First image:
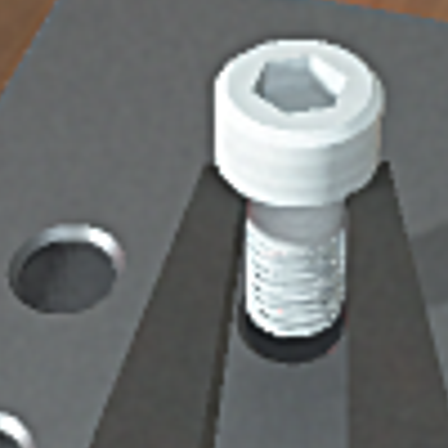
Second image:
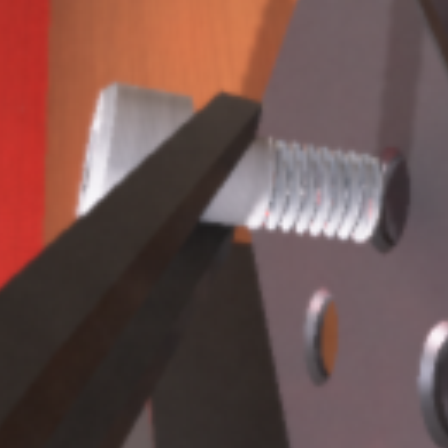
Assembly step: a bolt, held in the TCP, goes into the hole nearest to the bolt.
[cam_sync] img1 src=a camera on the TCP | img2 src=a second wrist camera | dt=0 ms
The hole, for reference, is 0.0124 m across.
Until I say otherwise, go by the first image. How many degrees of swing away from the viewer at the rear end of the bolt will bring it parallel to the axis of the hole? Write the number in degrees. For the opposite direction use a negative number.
-5
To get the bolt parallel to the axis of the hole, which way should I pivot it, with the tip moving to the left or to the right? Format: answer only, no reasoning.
right
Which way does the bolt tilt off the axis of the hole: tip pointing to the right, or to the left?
left
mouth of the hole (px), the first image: (294, 316)
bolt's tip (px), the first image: (294, 304)
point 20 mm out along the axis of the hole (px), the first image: (291, 210)
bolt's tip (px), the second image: (369, 198)
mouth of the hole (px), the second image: (386, 199)
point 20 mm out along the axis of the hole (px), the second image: (239, 188)
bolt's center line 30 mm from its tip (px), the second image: (134, 163)
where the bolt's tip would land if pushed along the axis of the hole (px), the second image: (387, 200)
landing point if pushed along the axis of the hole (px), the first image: (294, 317)
